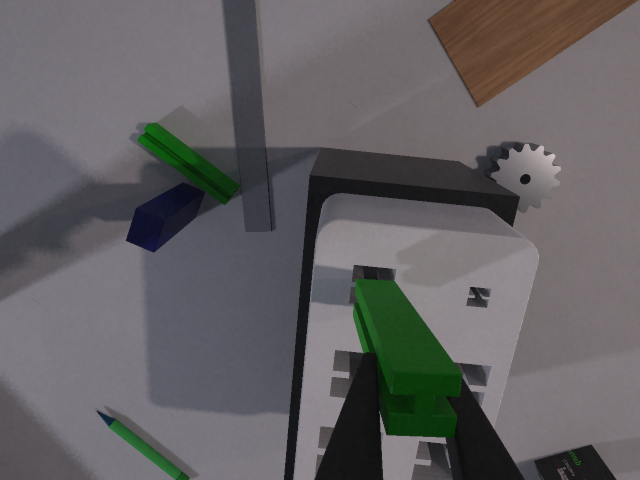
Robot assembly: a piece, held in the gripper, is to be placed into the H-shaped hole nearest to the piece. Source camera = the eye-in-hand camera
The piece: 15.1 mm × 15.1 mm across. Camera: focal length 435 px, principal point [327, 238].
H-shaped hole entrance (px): [372, 286]
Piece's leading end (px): [373, 298]
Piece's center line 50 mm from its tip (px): [399, 353]
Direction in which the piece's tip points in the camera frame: [-0.04, -0.17, 0.99]
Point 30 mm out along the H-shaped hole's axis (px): [377, 323]
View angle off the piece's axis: 19 degrees
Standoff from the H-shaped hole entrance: 8.5 mm
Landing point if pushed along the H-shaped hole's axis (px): [372, 289]

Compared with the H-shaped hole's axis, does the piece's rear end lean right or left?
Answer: Right

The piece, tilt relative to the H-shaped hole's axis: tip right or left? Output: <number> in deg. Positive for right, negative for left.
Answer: -6

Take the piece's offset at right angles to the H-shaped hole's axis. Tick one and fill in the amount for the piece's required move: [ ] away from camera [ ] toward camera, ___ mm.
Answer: Toward camera, 1.1 mm

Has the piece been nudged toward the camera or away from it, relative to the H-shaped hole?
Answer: Away from it

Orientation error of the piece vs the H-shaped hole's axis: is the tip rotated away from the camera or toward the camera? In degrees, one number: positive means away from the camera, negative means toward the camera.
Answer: 8

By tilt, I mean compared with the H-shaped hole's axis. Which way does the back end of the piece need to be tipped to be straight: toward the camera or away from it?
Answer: The back end needs to be tipped away from the camera.
